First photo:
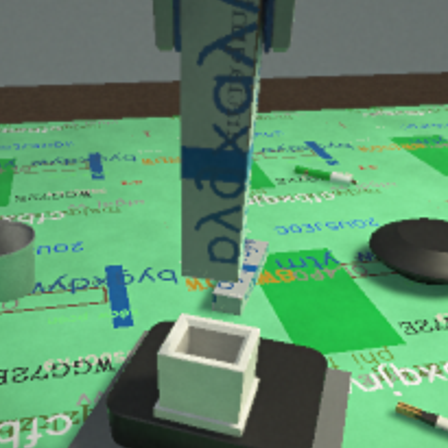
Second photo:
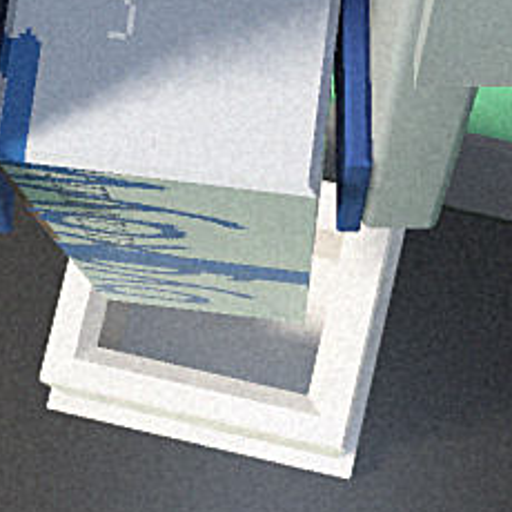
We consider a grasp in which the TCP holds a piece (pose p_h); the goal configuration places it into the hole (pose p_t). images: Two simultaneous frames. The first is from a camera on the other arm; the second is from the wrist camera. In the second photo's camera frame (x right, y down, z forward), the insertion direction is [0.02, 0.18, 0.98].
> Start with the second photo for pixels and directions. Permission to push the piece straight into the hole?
No. Turn the piece 6° clockwise, as seen from its rear end. Then guide it straight in.
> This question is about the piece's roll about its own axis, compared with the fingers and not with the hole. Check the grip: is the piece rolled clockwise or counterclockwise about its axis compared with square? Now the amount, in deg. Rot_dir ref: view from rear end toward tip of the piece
clockwise, 7°
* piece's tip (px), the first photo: (212, 270)
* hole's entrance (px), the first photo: (210, 340)
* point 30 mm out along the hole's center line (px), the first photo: (213, 272)
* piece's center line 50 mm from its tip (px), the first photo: (219, 108)
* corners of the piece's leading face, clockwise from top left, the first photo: (191, 259), (240, 264), (235, 283), (183, 276)
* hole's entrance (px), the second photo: (220, 287)
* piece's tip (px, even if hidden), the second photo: (213, 240)
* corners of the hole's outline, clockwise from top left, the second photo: (134, 183), (345, 231), (308, 394), (95, 344)
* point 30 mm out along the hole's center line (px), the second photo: (211, 253)
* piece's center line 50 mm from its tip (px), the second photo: (188, 148)
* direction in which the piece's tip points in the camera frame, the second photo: [0.02, 0.18, 0.98]
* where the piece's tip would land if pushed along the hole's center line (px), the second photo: (223, 278)
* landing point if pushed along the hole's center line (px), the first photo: (209, 341)
